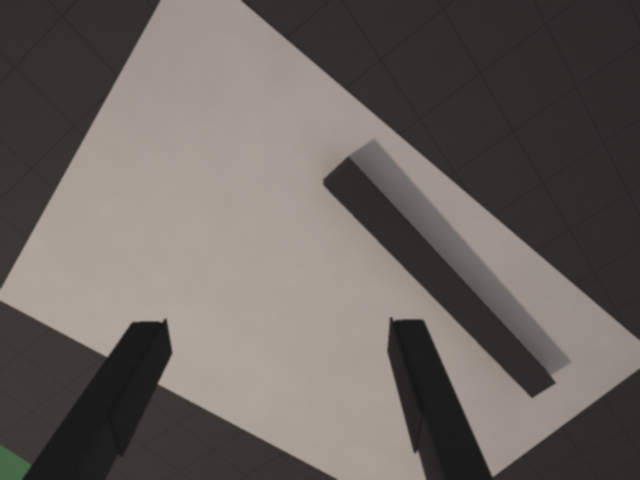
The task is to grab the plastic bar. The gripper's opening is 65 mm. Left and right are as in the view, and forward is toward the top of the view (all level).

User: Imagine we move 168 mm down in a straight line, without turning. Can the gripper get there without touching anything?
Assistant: No.
